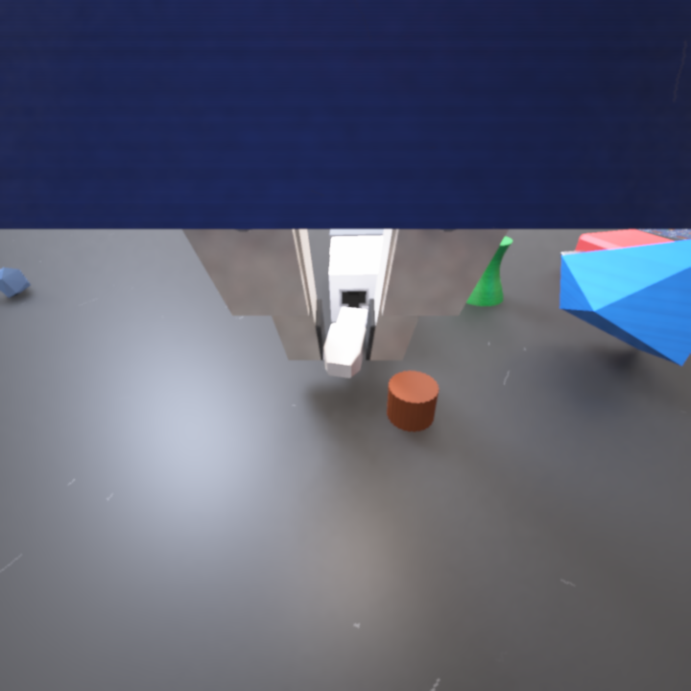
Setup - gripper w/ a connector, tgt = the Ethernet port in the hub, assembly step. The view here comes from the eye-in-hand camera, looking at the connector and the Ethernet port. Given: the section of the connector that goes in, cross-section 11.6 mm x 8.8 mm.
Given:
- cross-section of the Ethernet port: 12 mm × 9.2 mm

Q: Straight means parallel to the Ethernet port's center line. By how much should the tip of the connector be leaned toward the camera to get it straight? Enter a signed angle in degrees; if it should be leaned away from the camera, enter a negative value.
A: -8°
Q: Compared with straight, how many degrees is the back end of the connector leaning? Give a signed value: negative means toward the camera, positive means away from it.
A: +8°
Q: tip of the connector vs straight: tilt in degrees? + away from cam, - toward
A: -8°
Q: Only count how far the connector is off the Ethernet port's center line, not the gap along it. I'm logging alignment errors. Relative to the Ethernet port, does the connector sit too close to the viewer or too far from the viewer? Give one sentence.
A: It sits too far from the viewer.
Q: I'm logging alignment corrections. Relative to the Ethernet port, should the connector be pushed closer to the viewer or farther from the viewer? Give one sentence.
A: It should be pushed closer to the viewer.
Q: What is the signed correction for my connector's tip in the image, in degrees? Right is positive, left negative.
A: -11°
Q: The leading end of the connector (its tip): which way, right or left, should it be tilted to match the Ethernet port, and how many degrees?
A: Left, 11°
